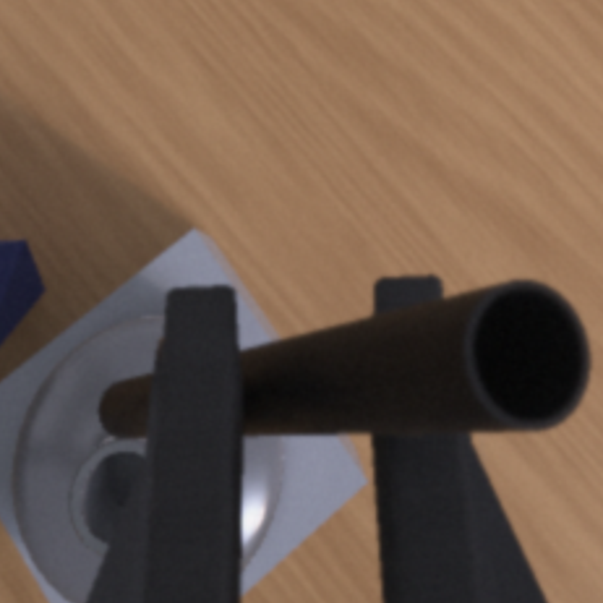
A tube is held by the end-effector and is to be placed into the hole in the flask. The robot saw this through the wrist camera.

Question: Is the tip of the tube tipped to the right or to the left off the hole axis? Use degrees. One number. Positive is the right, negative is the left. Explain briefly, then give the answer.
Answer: Tip at (124, 408)
50 mm back along its center line: (187, 400)
If it were straight, that would be at (75, 446)
The difference has a component of 107.4 px to the right
At about 7.9 px/mm, that's 107.4 / 7.9 = 13.6 mm
Its back end leans asin(13.6 / 50) = 16° that way, so its tip points to the left
Answer: -16
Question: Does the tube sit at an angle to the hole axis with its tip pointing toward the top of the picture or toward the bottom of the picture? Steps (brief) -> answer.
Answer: Tip at (124, 408)
50 mm back along its center line: (187, 400)
If it were straight, that would be at (75, 446)
The difference has a component of 43.9 px toward the top of the picture
At about 8.85 px/mm, that's 43.9 / 8.85 = 5.0 mm
Its back end leans asin(5.0 / 50) = 6° that way, so its tip points toward the bottom of the picture
Answer: down
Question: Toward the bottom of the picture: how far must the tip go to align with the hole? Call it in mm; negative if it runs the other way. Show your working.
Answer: Tip at (124, 408), hole at (122, 497)
Gap along the axis ≈ 3.3 mm
Pushed straight in, it lands at (127, 406)
Its miss has a component of 91.2 px toward the top of the picture
Scale that way ≈ 6.99 px/mm
Offset = 91.2 / 6.99 = 13.0 mm
Answer: 13.0
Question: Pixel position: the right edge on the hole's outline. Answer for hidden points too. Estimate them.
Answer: (163, 497)
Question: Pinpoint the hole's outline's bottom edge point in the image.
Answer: (119, 545)
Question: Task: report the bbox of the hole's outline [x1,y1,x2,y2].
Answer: [80, 451, 163, 545]
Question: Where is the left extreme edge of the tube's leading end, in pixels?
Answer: (98, 408)
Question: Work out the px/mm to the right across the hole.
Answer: 6.3
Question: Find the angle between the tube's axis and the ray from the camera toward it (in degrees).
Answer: 9°
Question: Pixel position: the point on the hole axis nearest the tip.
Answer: (119, 501)
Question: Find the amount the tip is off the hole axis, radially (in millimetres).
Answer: 13.0 mm
